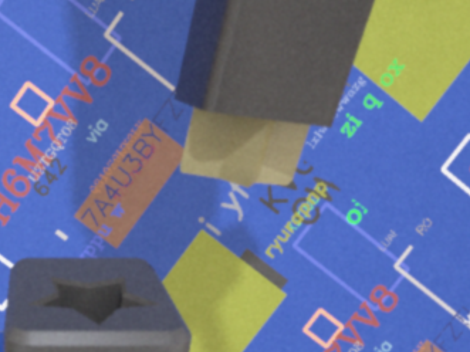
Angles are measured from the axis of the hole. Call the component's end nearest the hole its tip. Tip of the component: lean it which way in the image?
Right
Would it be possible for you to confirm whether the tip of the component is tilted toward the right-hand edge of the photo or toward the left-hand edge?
It is tilted toward the left-hand edge.
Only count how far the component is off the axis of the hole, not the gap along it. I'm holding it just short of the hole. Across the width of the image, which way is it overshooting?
To the right.
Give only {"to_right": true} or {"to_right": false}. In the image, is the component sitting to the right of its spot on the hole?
{"to_right": true}
